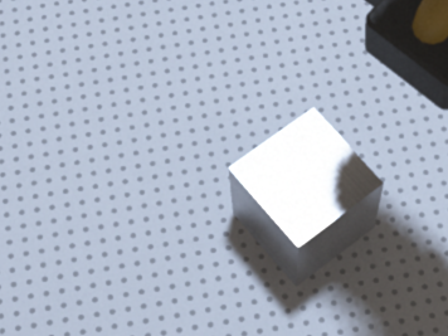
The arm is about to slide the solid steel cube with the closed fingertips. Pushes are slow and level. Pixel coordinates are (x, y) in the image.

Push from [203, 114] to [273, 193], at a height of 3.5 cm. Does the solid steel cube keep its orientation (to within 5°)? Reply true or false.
false
